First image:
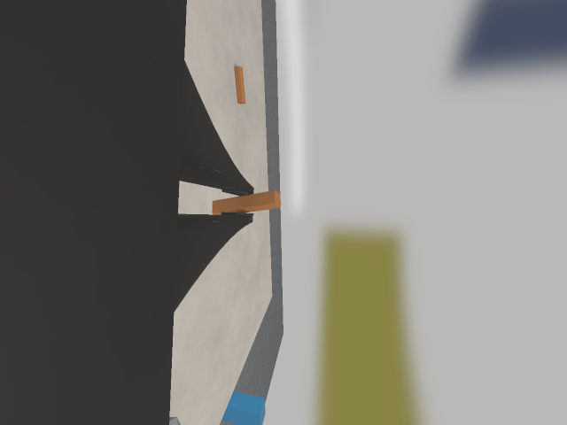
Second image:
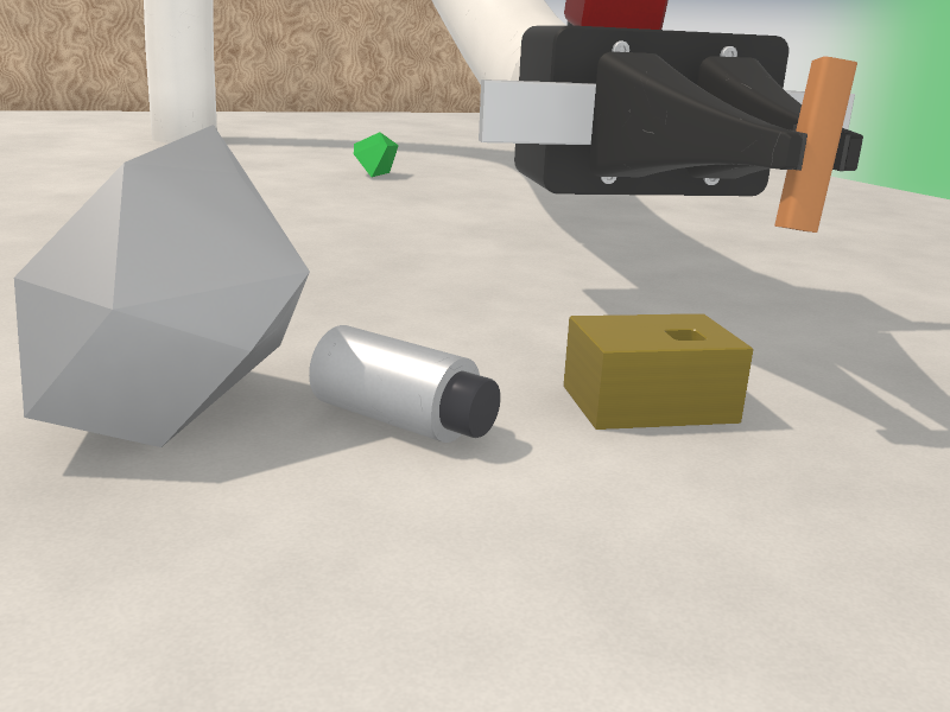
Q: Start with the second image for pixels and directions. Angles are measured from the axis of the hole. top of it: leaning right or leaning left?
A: right
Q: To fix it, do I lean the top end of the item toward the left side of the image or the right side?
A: Left side
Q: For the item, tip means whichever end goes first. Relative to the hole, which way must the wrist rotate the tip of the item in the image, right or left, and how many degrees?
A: Right, 4 degrees
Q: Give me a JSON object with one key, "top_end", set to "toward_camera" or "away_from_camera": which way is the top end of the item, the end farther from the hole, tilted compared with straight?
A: {"top_end": "away_from_camera"}
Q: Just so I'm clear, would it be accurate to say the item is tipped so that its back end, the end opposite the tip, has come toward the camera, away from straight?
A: No
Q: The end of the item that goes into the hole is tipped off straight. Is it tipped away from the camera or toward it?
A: toward
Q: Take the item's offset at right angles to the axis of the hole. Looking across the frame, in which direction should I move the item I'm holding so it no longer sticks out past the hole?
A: To the left.
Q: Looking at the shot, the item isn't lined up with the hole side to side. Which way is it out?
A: Right
